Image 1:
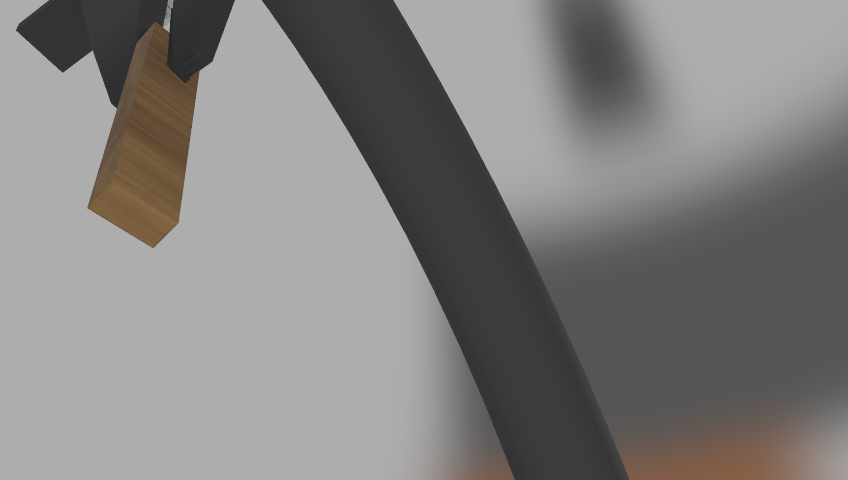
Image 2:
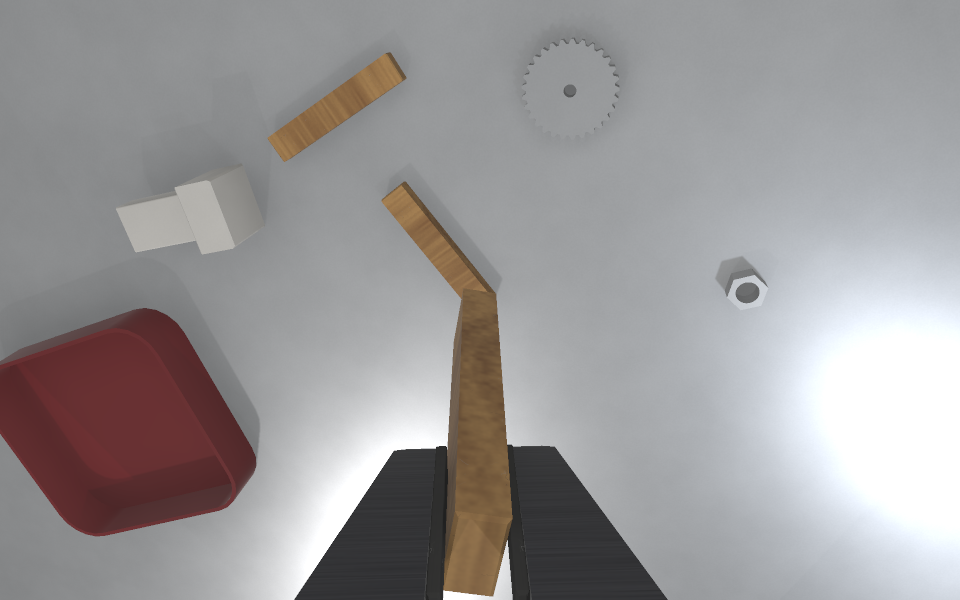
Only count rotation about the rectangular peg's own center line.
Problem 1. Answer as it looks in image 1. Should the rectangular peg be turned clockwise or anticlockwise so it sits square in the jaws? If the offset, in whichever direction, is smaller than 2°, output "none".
clockwise
